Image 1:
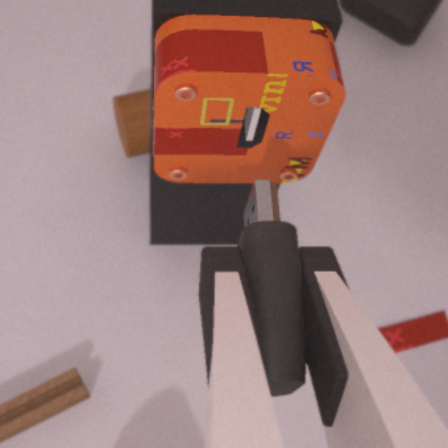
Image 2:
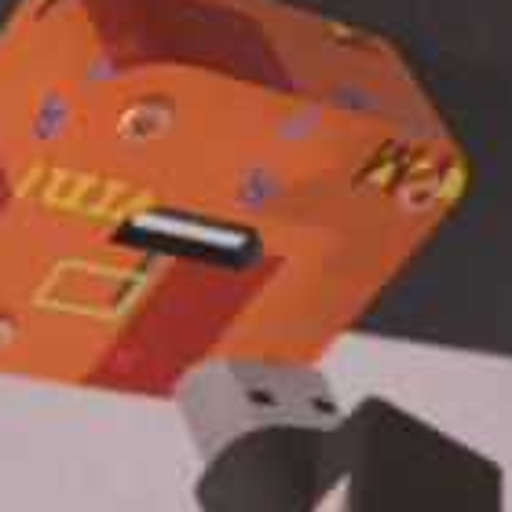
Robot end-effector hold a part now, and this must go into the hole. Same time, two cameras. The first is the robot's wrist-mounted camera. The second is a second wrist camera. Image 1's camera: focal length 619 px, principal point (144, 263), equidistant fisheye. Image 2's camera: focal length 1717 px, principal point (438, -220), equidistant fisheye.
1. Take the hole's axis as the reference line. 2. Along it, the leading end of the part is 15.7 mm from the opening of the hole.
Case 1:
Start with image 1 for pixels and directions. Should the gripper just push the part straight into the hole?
Yes. It's lined up and straight, so push it straight in.
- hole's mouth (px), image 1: (253, 128)
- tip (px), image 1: (260, 196)
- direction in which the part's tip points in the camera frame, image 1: [0.00, -0.93, 0.37]
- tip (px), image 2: (257, 378)
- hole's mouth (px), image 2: (193, 237)
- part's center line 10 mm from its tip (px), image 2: (305, 478)
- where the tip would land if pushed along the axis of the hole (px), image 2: (191, 236)
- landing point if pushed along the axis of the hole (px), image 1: (253, 128)
